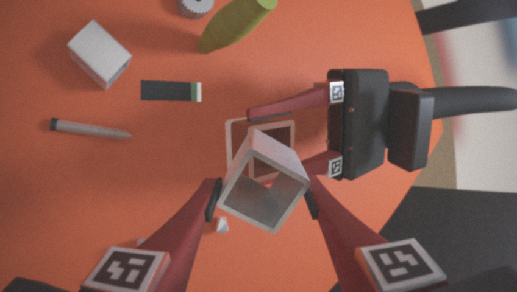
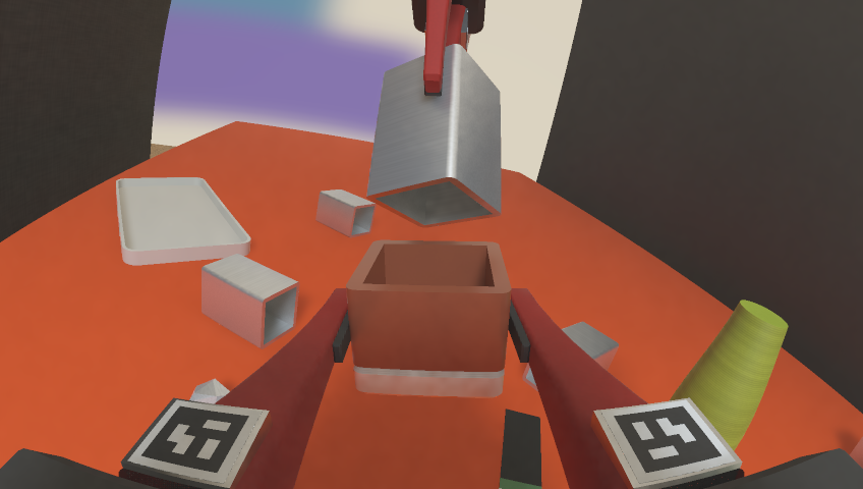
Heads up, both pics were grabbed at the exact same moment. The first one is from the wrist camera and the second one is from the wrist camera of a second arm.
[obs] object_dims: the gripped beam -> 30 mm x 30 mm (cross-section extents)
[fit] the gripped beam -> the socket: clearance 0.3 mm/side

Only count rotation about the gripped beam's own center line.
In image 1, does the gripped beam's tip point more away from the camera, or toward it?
Away

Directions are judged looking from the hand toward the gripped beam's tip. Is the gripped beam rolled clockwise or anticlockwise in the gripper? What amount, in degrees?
31 degrees clockwise

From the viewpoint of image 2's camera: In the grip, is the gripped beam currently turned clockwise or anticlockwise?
Anticlockwise

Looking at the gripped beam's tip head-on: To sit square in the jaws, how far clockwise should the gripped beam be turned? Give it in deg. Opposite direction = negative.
+31

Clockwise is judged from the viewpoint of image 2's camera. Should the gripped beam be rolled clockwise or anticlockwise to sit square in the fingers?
Clockwise

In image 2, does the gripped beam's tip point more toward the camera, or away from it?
Toward
